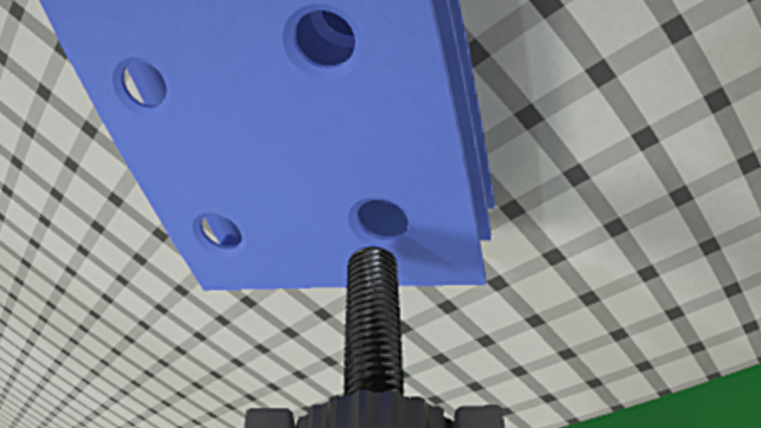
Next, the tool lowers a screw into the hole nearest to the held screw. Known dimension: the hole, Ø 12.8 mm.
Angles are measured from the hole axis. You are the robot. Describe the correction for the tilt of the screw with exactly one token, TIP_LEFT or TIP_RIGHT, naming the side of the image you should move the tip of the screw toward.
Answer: TIP_RIGHT
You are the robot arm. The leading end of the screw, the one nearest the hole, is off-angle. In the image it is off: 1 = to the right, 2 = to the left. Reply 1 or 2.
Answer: 2
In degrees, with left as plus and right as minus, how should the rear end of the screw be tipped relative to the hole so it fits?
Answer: +13°
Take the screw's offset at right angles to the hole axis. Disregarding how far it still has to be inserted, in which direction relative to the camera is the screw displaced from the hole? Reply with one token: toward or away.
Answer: away
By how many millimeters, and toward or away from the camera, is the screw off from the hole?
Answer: 3.8 mm away from the camera.
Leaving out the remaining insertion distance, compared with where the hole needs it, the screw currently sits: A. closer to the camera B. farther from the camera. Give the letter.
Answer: B
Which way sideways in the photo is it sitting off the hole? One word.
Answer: right
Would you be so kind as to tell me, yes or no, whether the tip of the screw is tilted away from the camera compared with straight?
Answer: Yes
